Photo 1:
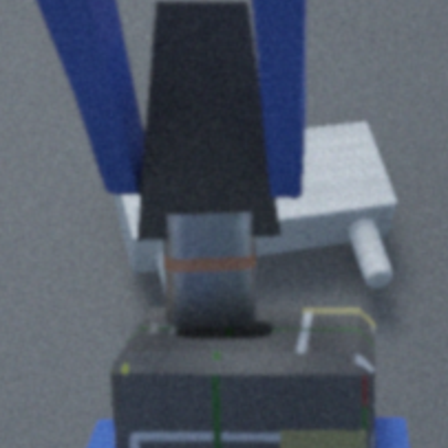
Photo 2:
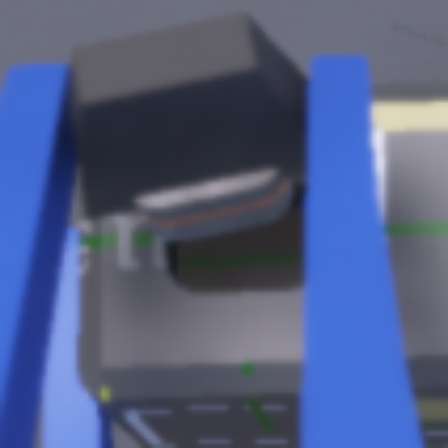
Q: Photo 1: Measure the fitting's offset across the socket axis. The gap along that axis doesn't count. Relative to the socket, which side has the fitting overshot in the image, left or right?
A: Left
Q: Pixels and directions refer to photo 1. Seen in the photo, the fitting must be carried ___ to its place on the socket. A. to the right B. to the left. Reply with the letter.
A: A
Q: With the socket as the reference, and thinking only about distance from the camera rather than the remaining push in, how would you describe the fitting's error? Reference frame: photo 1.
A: Further from the camera than the target
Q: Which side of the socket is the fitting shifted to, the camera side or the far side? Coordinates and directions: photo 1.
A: The far side, 3.9 mm.
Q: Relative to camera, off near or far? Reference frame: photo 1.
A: Far
